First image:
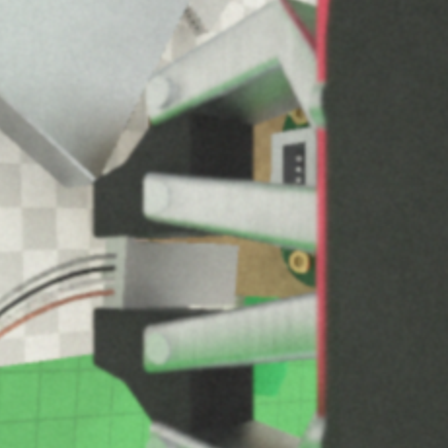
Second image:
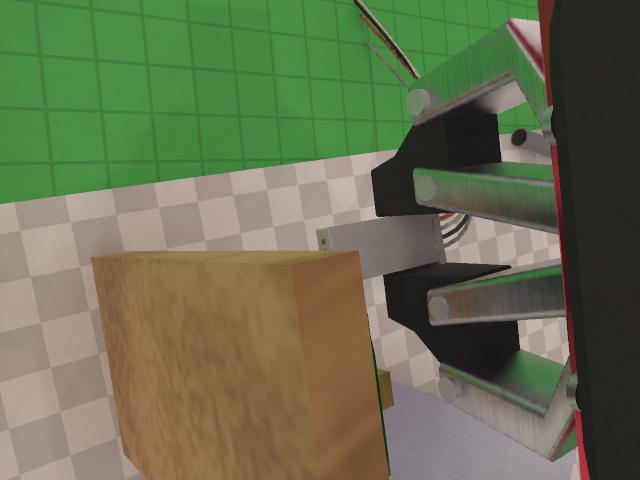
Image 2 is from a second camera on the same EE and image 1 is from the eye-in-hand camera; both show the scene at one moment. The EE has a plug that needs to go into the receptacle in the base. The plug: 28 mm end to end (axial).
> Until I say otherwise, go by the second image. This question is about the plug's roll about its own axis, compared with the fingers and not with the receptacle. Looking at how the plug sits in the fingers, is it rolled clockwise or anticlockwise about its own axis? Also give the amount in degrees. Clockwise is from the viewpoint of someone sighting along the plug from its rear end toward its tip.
5.1° clockwise
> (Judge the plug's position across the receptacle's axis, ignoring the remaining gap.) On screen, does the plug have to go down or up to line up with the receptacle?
Down
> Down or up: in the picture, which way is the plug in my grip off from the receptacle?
up
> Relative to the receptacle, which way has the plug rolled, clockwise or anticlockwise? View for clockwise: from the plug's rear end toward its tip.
clockwise
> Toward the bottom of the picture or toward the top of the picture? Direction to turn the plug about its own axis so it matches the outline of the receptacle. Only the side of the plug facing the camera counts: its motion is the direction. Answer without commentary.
down
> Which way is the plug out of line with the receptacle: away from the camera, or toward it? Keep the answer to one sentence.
It is out of line away from the camera.
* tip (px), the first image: (227, 274)
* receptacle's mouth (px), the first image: (293, 174)
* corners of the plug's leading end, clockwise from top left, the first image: (220, 244), (239, 245), (235, 304), (216, 301)
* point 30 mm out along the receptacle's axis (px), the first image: (181, 159)
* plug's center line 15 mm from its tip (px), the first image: (171, 274)
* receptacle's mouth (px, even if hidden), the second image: (321, 376)
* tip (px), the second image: (326, 257)
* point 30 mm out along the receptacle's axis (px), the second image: (444, 332)
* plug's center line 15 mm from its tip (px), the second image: (386, 244)
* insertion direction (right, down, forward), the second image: [-0.82, 0.15, -0.55]
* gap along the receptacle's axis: 0.9 cm
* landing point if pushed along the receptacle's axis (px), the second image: (284, 266)
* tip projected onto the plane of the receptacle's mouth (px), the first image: (258, 273)
